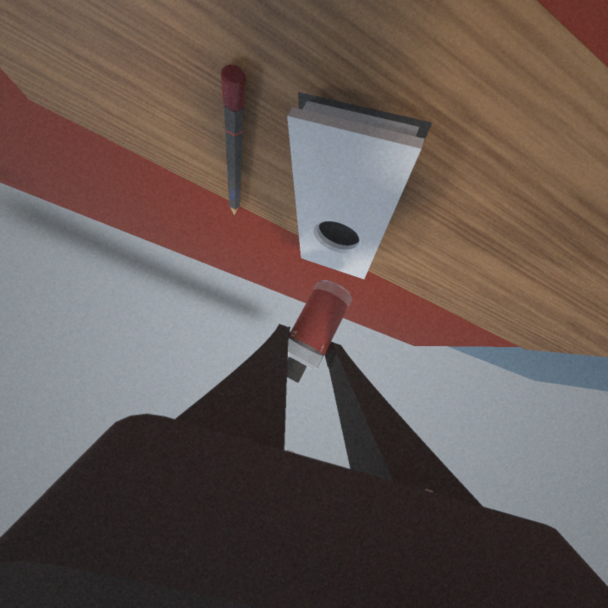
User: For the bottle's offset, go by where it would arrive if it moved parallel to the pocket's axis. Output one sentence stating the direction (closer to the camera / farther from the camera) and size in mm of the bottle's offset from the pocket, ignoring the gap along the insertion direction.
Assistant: The bottle is 16.6 mm farther from the camera.
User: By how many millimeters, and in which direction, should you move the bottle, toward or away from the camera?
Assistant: 16.6 mm toward the camera
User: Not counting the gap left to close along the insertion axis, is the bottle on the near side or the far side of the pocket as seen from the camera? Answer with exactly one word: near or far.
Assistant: far
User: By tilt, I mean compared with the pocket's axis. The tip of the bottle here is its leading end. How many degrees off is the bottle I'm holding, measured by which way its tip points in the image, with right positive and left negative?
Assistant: 6.0°
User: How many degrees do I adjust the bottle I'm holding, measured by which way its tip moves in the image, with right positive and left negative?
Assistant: -6.0°
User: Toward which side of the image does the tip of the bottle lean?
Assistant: Right
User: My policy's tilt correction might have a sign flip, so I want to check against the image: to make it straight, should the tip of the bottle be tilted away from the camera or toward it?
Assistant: The tip should be tilted away from the camera.
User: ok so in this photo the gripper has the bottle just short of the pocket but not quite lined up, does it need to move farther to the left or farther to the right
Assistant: farther to the left
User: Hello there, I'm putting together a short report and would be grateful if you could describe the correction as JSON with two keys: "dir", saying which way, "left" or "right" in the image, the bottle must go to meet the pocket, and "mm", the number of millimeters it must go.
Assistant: {"dir": "left", "mm": 12.4}
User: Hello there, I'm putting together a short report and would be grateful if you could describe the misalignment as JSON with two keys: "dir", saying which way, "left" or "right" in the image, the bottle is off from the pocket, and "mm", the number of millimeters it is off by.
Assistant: {"dir": "right", "mm": 12.4}
